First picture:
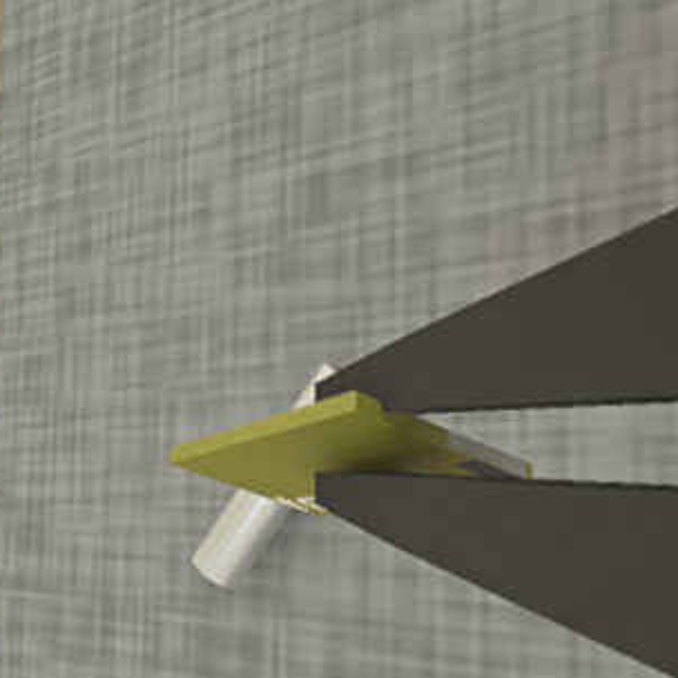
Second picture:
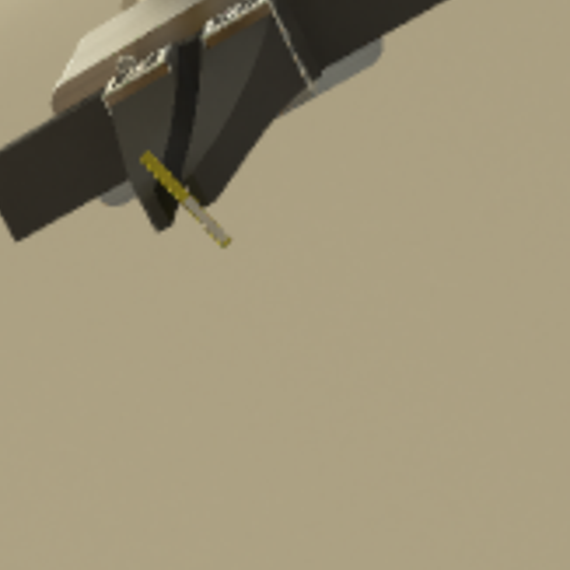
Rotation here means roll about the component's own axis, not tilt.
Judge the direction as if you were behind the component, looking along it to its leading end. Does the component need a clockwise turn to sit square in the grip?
no
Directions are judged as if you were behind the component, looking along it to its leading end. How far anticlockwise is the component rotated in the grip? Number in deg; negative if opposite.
-17.7
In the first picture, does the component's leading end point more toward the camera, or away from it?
away
